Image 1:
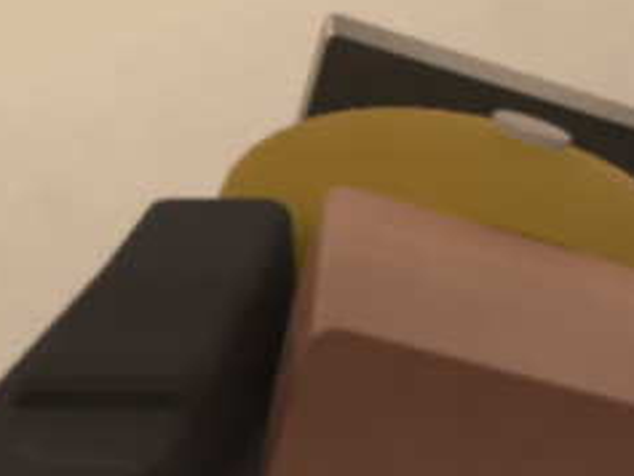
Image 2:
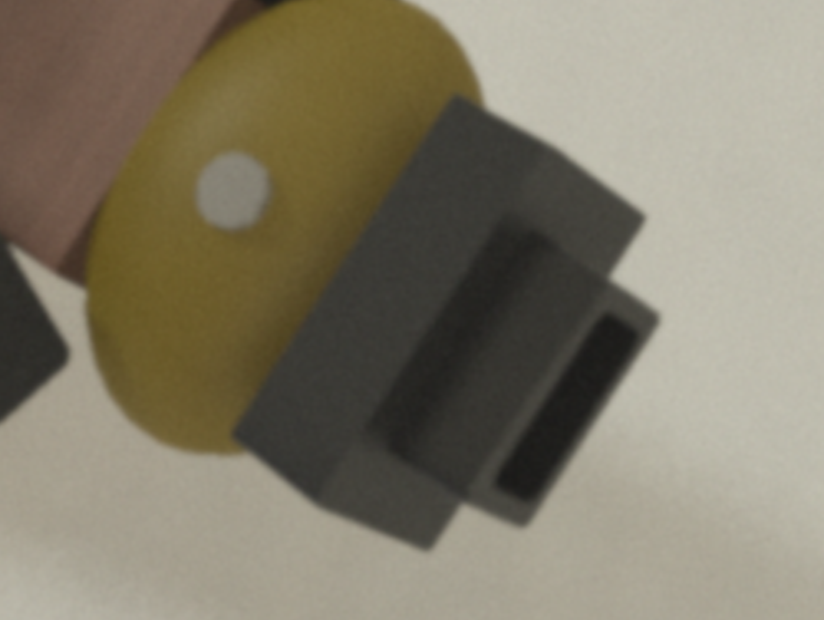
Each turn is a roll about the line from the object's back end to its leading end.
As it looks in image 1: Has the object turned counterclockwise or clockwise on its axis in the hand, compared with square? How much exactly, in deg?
19° clockwise
